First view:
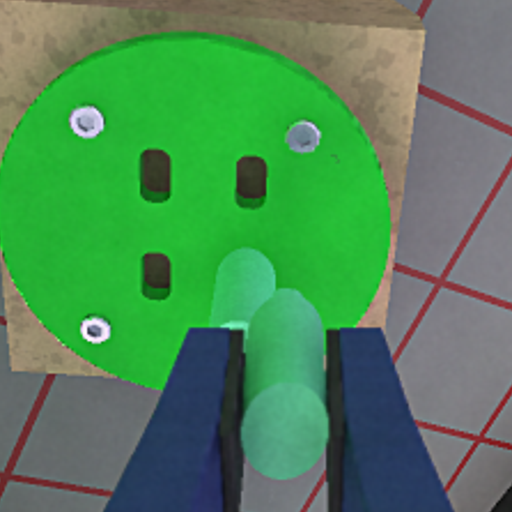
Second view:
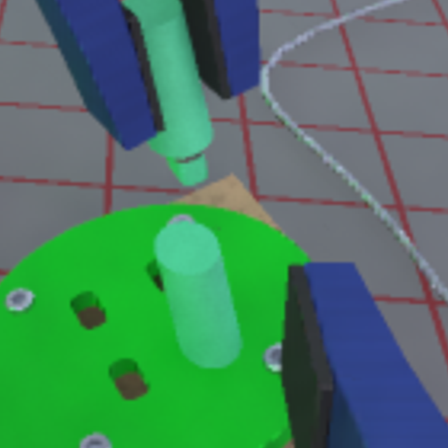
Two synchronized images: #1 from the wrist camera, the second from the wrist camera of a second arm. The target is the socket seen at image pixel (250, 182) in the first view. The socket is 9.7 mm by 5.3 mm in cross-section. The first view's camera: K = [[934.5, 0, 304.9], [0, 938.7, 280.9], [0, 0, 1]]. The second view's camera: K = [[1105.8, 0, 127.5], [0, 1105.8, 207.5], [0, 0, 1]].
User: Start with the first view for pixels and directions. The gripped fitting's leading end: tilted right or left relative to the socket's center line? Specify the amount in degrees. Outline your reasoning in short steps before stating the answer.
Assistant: Leading end at (284,316)
30 mm back along its center line: (284,429)
If it were straight, that would be at (279,452)
The difference has a component of 3.1 px right
At about 8.56 px/mm, that's 3.1 / 8.56 = 0.4 mm
Its back end leans asin(0.4 / 30) = 1° that way, so its leading end points left
Final answer: 1° left

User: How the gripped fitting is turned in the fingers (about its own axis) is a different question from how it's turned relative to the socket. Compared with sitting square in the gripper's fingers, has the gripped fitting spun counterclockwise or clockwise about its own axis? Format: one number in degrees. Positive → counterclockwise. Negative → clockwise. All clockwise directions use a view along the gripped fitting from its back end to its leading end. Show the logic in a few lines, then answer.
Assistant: Across its leading end, its midline runs from (268,315) to (300,318)
Square in the fingers, that would run from (268,316) to (300,316)
So it's rolled about 8° clockwise
Final answer: -8

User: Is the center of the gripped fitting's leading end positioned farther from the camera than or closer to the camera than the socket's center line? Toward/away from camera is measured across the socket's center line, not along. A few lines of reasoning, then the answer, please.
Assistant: The first view: leading end at (284,316), socket at (250,182)
The second view: leading end at (188,170), socket at (164,274)
Let g be the gap along the axis, d the offset away from the first view's camera, and s the offset to the right in the first view
s ≈ 6.9 mm
In the first view it looks 18.5 mm out along the axis: 0.41 g + 0.91 d - 0.05 s = 18.5
In the second view it looks 15.9 mm out along the axis: 0.71 g - 0.69 d + 0.16 s = 15.9
Solving: g = 28.5 mm, d = 7.9 mm
Final answer: Farther

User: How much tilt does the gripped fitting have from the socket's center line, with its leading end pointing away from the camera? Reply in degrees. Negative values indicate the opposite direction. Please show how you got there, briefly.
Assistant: If it were straight, the gripped fitting would be seen about 32° from end-on
It's seen about 26° from end-on
Its back end leans 32 - 26 = 6° closer to the camera, so its leading end points farther from the camera
Final answer: +6

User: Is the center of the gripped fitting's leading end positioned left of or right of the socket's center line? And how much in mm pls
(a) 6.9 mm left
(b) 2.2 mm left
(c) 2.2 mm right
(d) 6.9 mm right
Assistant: d

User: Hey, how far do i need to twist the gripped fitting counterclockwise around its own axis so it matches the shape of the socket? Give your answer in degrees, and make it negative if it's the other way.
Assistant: +3
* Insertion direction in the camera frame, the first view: [0.00, -0.50, 0.87]
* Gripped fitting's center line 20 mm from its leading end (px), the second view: (162,68)
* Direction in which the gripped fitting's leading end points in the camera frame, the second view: [0.24, 0.78, 0.57]
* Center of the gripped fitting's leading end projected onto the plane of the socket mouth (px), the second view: (215,285)
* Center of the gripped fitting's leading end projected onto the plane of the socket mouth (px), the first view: (287,228)
